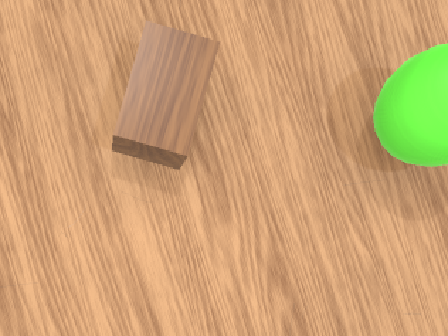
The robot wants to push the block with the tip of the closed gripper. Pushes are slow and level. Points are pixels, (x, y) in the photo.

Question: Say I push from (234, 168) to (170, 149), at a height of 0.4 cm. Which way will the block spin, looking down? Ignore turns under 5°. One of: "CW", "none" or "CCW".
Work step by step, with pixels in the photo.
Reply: In the photo, it goes mostly left.
The center of mass is at (163, 98). Projected to the push's height, it's at (161, 104).
The push's line passes below the center of mass.
Pushing left, below the center of mass, turns it clockwise.
Answer: CW
